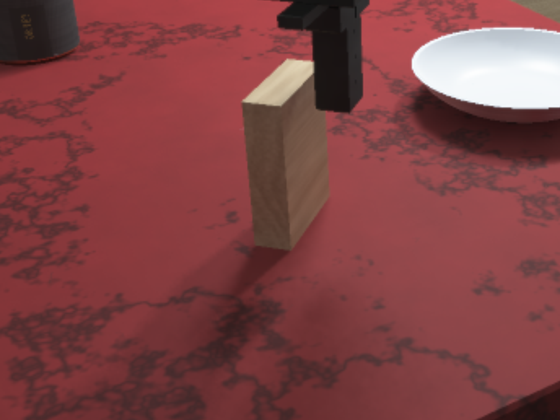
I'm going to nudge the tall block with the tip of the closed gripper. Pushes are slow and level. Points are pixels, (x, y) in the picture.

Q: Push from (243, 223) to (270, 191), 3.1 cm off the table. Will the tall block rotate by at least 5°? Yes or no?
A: No
